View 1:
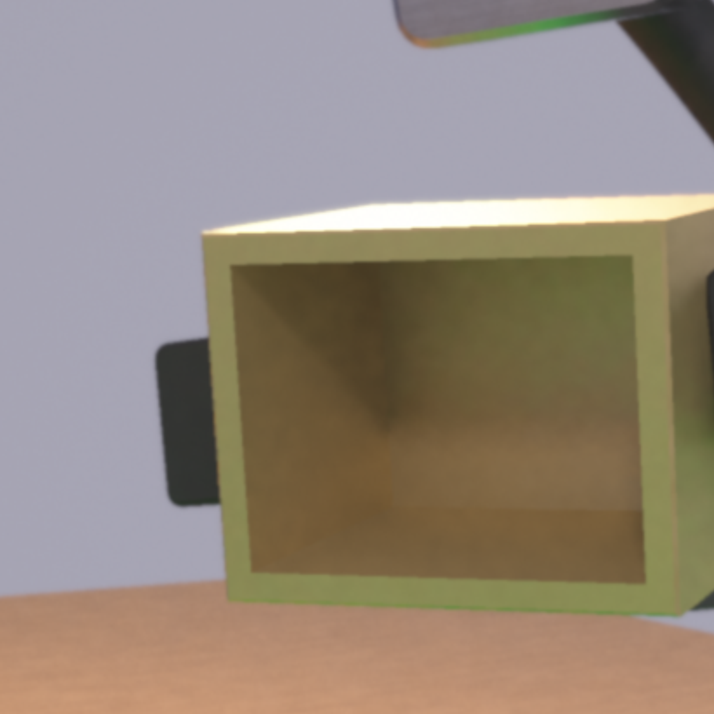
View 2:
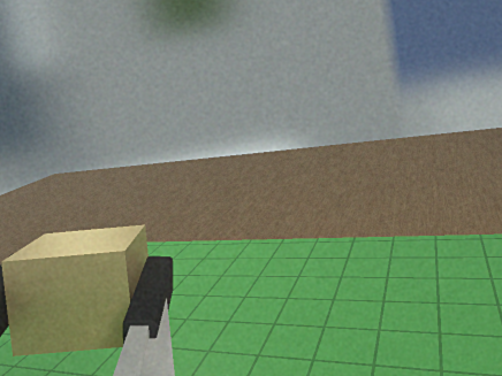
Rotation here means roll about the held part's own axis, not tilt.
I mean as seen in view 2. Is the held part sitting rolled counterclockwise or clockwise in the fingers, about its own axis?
Counterclockwise
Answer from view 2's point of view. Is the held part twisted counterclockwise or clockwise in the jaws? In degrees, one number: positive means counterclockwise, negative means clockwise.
+6
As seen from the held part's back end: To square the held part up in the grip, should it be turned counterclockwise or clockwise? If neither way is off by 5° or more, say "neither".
Clockwise
